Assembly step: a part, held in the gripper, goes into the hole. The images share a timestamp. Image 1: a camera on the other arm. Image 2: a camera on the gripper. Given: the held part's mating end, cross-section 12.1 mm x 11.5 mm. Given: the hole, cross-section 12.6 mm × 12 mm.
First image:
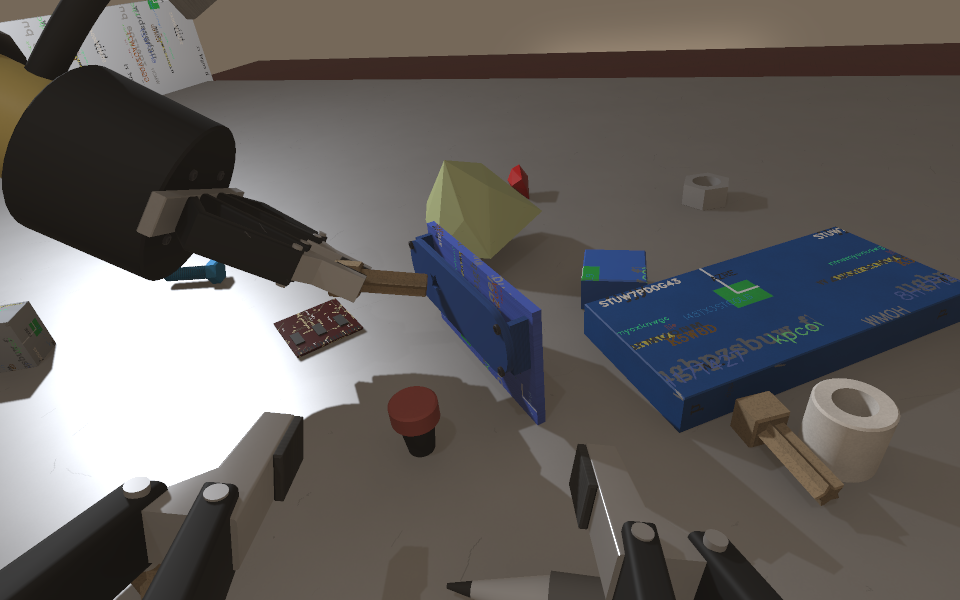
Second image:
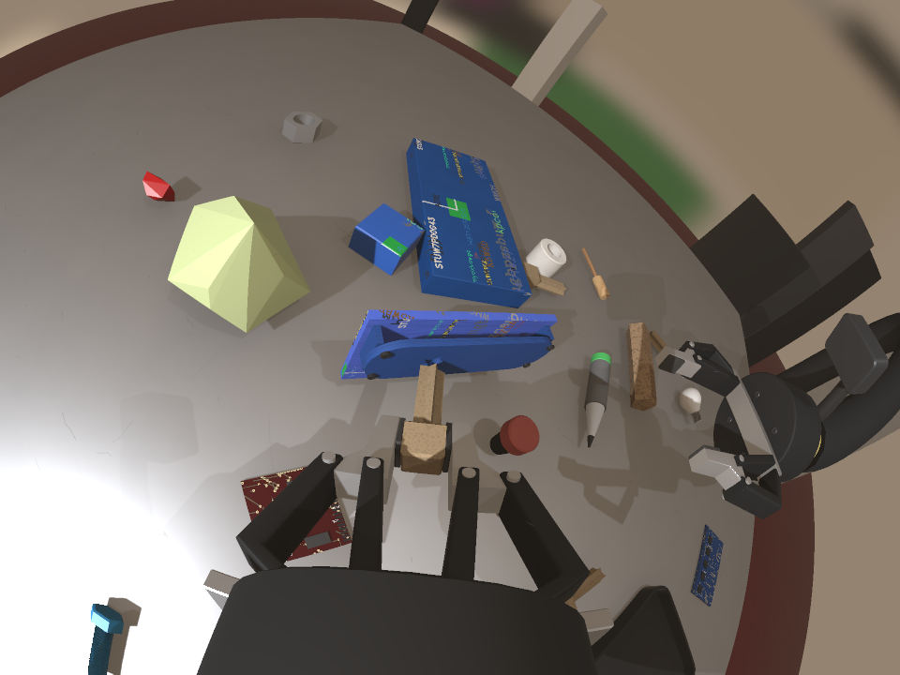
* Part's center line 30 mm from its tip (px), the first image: [368, 280]

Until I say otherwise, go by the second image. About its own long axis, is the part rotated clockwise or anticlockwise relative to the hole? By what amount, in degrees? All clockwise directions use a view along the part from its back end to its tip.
Anticlockwise, 18°

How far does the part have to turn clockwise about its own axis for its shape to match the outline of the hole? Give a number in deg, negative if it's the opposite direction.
18
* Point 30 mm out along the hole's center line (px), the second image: [448, 423]
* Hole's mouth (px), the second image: [432, 362]
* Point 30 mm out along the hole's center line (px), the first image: [380, 302]

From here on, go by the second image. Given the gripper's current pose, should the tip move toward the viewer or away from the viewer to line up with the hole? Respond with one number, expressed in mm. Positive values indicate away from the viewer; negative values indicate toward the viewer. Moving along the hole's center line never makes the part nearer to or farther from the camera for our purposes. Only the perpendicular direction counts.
0.8

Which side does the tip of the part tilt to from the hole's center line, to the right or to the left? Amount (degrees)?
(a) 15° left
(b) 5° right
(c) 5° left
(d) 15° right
d
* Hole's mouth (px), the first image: [435, 283]
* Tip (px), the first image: [427, 284]
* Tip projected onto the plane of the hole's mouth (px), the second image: [429, 362]
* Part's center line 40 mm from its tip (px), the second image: [423, 446]
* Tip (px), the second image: [431, 370]

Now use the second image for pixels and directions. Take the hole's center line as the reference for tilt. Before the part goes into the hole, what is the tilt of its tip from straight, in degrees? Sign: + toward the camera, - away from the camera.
-24°

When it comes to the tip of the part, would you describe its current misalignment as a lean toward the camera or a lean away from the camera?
Away
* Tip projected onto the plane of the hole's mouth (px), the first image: [434, 282]

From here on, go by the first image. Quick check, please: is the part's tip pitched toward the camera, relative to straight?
Yes

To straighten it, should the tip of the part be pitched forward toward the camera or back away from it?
The tip should be pitched back away from the camera.
